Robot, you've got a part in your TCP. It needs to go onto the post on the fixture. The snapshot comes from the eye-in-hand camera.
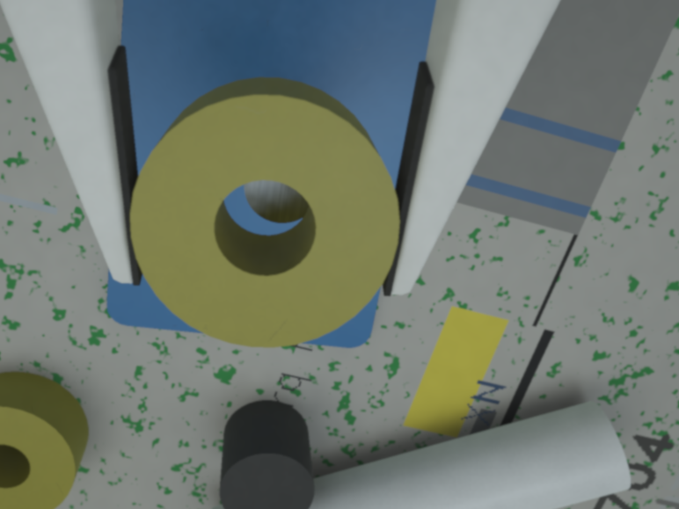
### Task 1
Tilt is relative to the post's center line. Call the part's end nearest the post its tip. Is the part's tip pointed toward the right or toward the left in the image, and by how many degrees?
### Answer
Toward the right, 1.7°
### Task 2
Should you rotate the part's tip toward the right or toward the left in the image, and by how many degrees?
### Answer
Toward the left, 1.7°
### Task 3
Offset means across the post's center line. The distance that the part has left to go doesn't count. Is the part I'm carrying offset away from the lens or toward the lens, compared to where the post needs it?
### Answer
It's offset toward the lens.
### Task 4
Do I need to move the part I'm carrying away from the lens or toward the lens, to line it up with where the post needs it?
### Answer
I need to move it away from the lens.
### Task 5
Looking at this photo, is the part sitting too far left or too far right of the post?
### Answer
It's sitting too far left.
